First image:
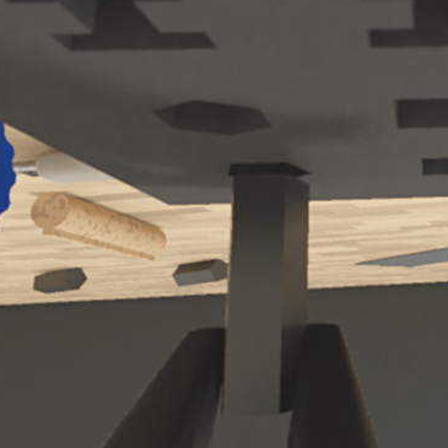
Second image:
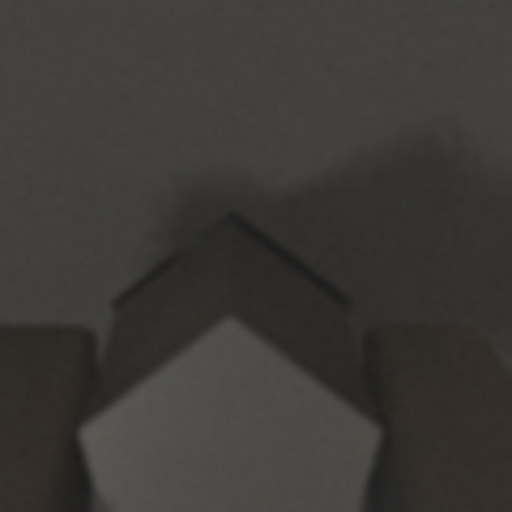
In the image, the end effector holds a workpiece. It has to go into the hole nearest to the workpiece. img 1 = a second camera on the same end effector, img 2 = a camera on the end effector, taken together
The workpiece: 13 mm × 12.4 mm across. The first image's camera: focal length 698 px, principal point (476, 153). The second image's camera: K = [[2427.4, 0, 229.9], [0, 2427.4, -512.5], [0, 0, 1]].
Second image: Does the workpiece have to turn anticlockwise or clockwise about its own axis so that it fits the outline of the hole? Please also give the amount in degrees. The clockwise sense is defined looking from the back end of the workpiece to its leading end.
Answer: 0°
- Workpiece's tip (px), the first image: (268, 182)
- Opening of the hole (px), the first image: (267, 171)
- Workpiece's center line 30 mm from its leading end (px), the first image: (261, 370)
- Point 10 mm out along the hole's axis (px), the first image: (265, 231)
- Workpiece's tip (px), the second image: (230, 343)
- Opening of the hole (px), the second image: (232, 342)
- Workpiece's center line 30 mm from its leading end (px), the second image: (230, 453)
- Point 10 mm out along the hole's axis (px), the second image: (232, 372)
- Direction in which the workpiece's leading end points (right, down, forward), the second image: [0.00, 0.18, 0.98]
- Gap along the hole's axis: 1.8 mm
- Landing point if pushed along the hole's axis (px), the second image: (230, 338)
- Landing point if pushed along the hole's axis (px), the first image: (268, 171)
